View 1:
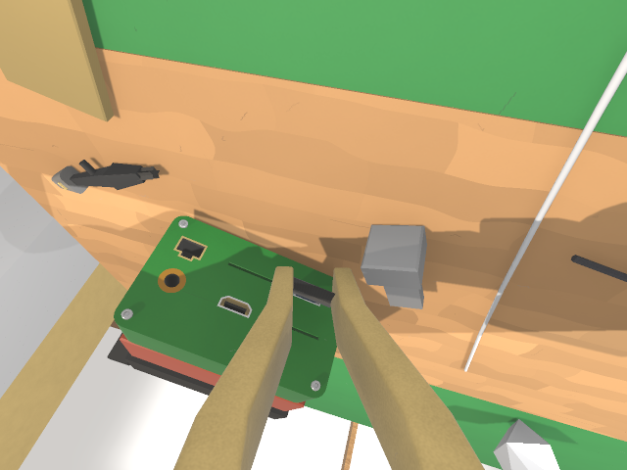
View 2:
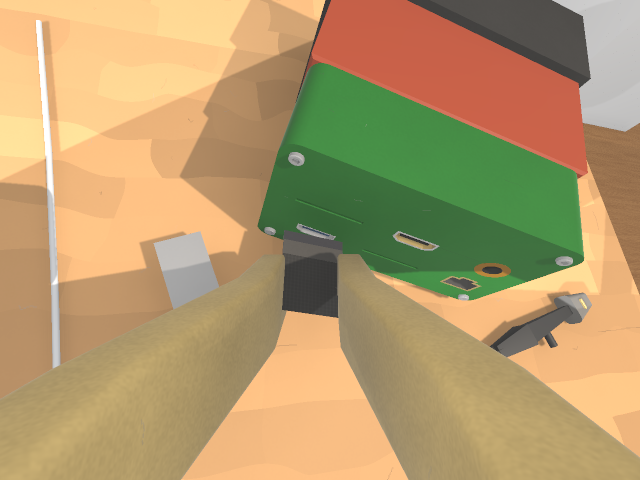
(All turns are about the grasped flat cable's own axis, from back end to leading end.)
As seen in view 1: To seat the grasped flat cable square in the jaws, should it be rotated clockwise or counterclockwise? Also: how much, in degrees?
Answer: Counterclockwise, 21°

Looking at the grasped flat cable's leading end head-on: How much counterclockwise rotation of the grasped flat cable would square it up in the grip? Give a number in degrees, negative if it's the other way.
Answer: -21

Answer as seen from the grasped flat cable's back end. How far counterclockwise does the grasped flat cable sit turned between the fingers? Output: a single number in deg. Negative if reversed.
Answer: -21

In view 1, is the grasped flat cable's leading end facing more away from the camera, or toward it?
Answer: Away
